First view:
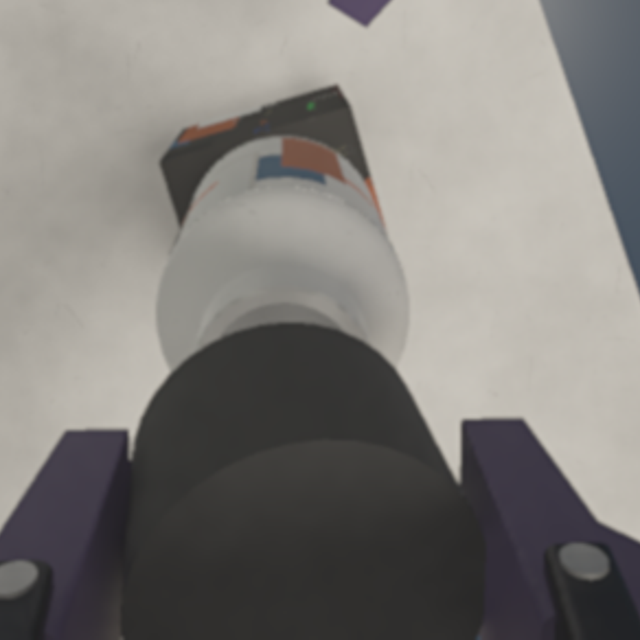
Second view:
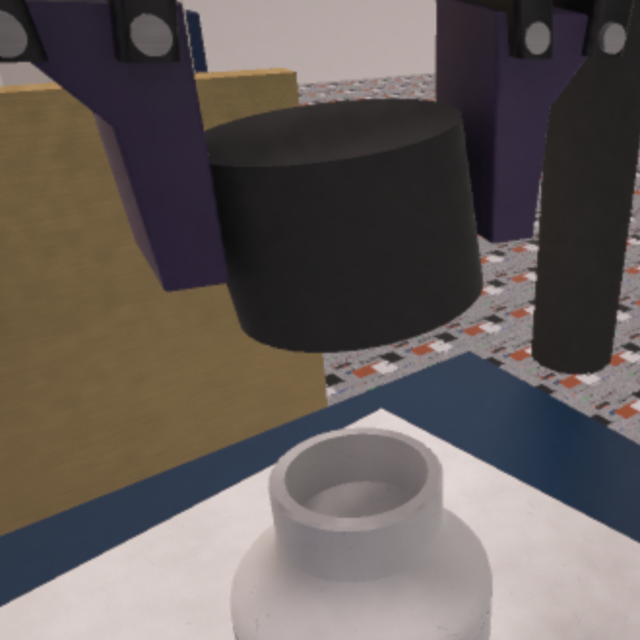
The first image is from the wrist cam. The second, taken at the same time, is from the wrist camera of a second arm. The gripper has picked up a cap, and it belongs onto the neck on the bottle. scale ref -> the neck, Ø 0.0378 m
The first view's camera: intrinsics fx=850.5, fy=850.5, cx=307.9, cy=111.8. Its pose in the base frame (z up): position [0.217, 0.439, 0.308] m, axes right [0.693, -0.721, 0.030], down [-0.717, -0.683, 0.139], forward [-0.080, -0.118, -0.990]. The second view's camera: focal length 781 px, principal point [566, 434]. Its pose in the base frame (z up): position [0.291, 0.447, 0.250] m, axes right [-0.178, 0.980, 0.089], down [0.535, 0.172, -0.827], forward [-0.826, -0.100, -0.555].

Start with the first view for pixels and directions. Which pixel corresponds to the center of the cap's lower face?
[279, 455]
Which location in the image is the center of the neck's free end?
[283, 374]
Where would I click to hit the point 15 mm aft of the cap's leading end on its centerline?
[293, 523]
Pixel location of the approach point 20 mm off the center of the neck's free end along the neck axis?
[283, 423]
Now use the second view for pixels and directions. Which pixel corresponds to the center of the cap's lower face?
[364, 296]
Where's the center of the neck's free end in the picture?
[357, 472]
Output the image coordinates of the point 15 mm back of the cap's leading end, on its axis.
[345, 215]
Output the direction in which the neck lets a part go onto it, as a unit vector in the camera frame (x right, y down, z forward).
[-0.09, 0.83, 0.56]
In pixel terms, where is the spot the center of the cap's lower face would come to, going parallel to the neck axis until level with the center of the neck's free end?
[375, 493]
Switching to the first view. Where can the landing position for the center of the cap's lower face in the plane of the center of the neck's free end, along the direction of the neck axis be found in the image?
[280, 334]
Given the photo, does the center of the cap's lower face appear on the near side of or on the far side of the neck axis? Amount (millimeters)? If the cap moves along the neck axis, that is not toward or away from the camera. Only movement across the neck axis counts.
8.8 mm to the near side
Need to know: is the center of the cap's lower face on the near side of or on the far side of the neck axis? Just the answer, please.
Near side
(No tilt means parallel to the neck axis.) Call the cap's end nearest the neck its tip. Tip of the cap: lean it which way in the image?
Right
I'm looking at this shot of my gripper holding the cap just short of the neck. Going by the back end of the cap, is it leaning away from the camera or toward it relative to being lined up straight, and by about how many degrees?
Away from the camera, 4°
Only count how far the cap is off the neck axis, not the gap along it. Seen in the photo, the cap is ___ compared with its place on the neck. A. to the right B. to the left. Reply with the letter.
B
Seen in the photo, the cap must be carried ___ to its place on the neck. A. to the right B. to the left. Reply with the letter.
A
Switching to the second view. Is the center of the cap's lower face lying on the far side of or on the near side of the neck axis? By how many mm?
8.1 mm to the near side
